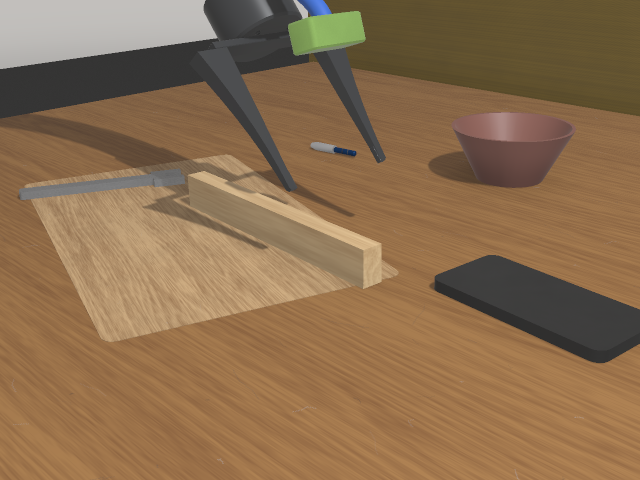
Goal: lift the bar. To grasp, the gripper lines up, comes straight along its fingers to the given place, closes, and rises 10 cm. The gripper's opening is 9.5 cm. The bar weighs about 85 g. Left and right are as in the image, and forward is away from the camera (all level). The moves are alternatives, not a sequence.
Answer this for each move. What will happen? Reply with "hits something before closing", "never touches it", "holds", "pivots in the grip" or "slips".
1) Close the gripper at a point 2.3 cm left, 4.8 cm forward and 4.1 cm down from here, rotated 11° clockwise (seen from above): hits something before closing
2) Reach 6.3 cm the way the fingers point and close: holds
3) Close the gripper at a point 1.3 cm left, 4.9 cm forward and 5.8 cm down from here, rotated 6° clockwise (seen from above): hits something before closing
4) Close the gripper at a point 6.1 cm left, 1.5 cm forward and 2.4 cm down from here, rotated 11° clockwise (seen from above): never touches it
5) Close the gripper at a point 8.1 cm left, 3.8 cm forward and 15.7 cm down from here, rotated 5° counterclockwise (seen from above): hits something before closing
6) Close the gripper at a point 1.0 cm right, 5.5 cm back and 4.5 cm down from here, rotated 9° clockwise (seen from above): holds
